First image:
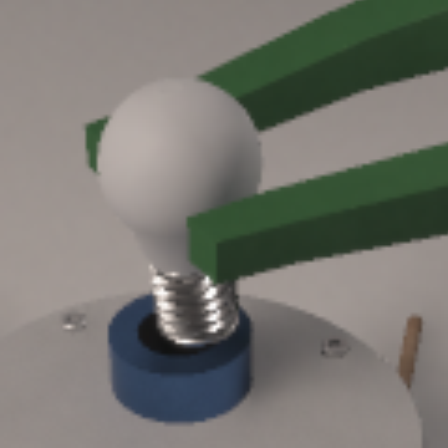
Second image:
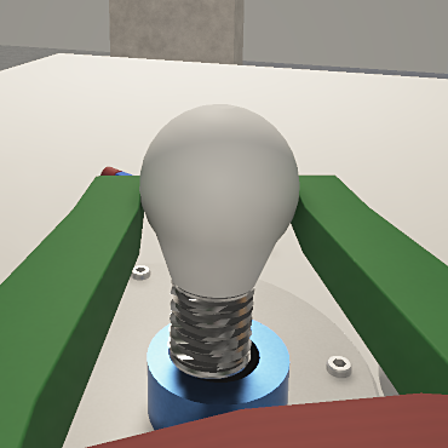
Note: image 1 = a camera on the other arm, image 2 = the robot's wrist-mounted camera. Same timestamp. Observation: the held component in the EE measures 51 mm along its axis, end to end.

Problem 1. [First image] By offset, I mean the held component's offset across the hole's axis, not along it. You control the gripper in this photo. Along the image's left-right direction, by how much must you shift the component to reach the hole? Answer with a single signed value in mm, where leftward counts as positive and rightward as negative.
+3.9 mm

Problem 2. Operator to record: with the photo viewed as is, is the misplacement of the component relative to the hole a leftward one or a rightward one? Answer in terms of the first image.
Rightward

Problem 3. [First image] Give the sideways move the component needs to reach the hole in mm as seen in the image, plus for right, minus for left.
-3.9 mm

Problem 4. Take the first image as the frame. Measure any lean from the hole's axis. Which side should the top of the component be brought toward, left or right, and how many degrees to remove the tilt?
Right, 4°

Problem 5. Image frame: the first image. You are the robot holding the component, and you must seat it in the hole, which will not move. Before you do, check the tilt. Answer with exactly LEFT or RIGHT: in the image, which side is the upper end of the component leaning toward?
LEFT
